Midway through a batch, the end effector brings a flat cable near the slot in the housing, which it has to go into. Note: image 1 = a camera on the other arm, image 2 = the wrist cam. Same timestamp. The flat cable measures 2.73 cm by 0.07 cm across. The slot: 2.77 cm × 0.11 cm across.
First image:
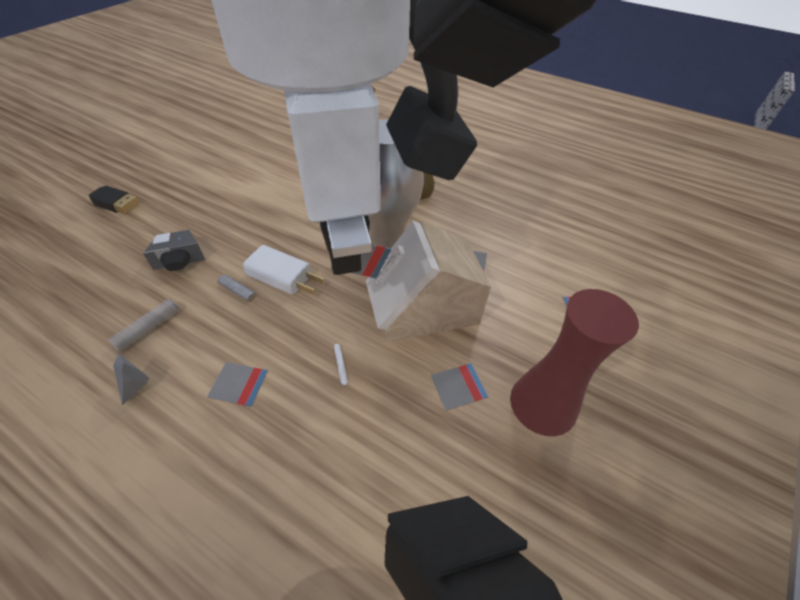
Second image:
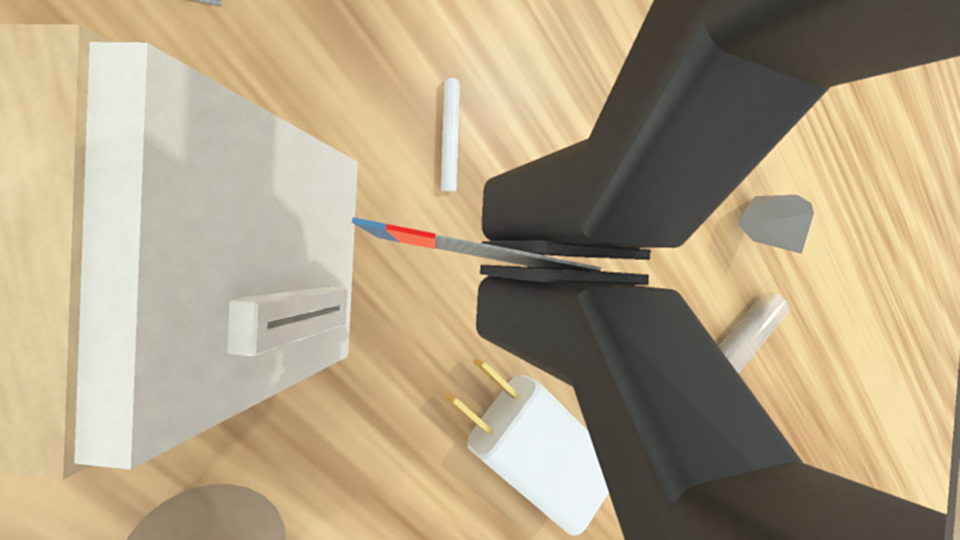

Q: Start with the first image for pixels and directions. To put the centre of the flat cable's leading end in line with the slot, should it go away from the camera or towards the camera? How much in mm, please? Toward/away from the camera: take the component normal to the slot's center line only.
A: Away, 19.0 mm
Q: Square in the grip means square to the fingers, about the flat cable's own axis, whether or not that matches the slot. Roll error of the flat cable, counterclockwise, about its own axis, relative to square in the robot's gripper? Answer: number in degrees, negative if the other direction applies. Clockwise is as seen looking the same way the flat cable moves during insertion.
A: -1.9
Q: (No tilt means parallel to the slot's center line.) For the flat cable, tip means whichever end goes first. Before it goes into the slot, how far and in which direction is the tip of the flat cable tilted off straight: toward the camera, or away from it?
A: 12.7° toward the camera
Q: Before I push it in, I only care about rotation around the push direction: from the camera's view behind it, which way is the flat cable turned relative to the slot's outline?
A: Clockwise
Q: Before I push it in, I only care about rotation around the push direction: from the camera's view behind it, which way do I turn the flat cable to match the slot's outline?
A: Counterclockwise
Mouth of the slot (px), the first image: [385, 265]
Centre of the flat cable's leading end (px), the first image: [383, 264]
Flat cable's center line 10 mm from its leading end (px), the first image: [368, 260]
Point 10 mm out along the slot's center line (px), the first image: [373, 261]
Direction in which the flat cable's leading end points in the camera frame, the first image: [0.91, 0.19, 0.36]
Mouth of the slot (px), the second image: [310, 315]
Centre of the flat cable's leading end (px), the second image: [367, 229]
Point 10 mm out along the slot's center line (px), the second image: [366, 319]
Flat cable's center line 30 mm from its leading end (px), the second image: [566, 268]
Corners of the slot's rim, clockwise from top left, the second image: [268, 322], [341, 305], [341, 310], [268, 329]
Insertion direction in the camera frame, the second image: [-0.99, -0.06, 0.10]
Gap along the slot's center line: 13.4 mm
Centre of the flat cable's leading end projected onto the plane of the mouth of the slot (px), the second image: [280, 225]
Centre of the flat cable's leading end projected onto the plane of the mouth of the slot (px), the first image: [400, 269]
